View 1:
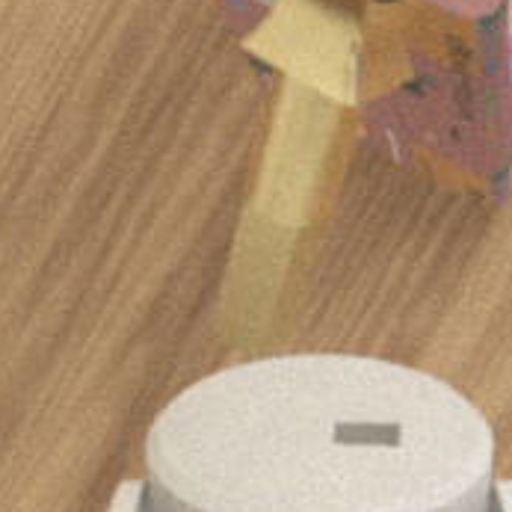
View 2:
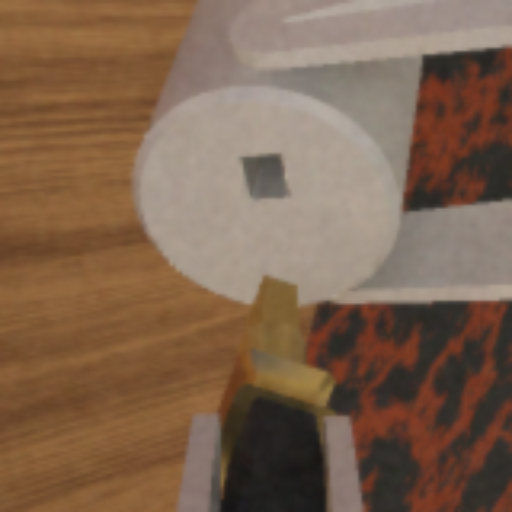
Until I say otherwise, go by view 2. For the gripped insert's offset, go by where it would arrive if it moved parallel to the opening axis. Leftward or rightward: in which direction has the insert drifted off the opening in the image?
Rightward

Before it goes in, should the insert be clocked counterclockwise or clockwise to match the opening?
counterclockwise

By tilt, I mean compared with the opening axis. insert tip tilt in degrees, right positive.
-4

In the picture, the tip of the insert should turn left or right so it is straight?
right

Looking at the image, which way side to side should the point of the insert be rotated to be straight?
Right

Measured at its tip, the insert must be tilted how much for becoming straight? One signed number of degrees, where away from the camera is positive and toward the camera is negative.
-19°

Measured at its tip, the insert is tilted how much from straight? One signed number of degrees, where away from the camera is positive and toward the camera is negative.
+19°

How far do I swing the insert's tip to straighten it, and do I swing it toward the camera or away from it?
19°, toward the camera

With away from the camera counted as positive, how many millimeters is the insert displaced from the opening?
12 mm

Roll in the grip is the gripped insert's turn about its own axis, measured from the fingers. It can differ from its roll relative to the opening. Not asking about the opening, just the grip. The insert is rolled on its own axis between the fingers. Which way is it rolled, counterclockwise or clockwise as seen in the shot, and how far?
Clockwise, 18°

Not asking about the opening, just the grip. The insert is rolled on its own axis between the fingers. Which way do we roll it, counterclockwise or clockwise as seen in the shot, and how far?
Counterclockwise, 18°
